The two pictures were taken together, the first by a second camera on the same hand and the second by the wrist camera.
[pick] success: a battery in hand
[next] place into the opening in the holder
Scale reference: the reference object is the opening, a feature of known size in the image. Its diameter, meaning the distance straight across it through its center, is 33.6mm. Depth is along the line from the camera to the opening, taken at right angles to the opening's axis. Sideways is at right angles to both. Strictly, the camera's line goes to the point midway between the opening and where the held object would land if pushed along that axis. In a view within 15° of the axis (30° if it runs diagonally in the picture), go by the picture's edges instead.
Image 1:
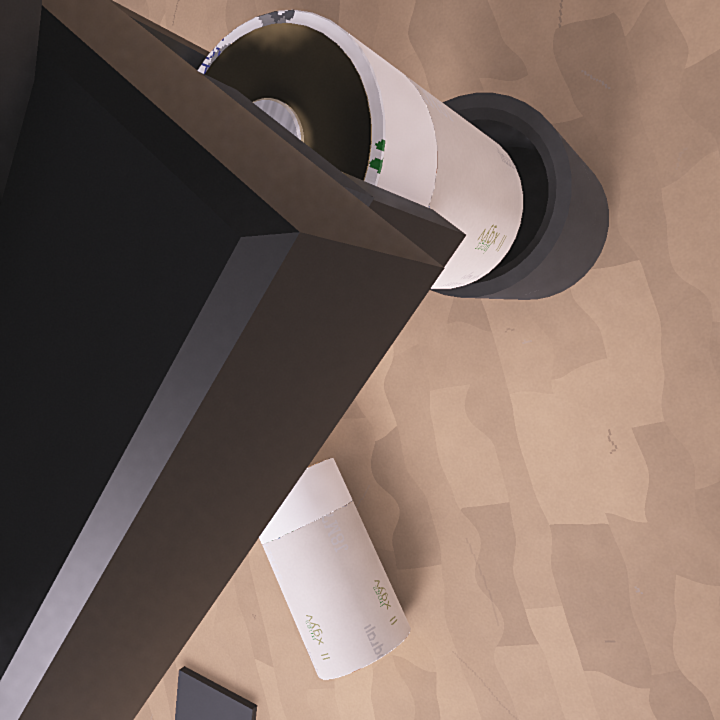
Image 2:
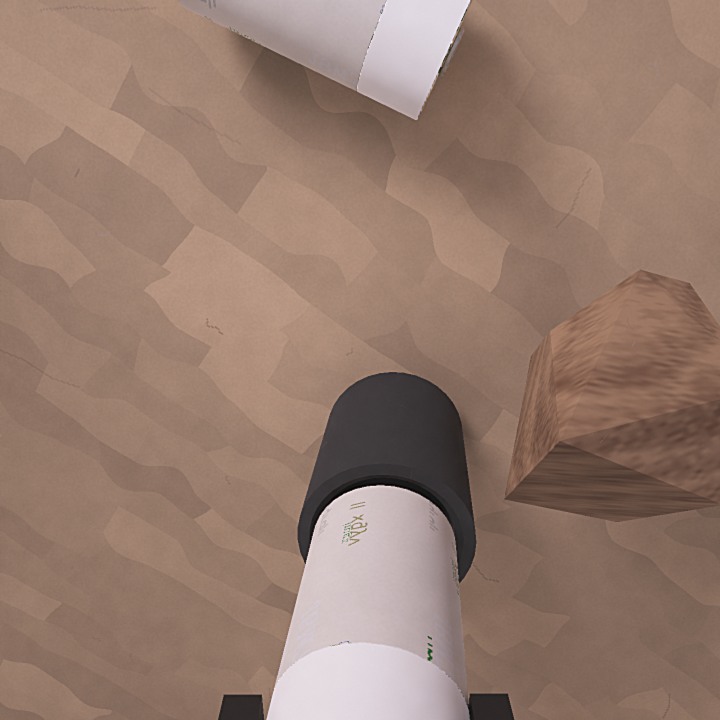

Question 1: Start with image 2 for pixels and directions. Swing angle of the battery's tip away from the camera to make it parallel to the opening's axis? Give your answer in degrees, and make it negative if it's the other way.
0

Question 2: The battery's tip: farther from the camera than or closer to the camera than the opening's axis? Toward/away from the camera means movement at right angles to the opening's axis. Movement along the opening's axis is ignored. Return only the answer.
Closer

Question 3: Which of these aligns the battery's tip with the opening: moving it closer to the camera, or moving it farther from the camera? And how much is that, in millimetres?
Farther, 4.3 mm

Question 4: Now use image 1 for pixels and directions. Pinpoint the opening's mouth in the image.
(467, 197)

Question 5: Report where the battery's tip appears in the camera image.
(445, 209)

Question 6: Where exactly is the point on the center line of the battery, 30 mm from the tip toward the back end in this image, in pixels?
(379, 187)

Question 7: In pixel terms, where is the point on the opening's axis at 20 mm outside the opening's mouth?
(432, 181)

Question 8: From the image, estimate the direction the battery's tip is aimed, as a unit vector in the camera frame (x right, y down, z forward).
[0.48, -0.08, 0.87]

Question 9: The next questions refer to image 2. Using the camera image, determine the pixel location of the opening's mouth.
(385, 541)

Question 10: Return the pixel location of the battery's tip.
(383, 545)

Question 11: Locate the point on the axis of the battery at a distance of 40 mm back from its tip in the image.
(371, 693)

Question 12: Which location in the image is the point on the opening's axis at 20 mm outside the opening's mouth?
(381, 600)

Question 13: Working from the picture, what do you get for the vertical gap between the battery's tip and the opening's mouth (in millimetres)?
7.2 mm

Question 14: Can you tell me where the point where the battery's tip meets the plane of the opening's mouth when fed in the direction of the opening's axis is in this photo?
(385, 526)

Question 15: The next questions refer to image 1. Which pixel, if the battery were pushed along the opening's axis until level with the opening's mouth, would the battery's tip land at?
(457, 214)
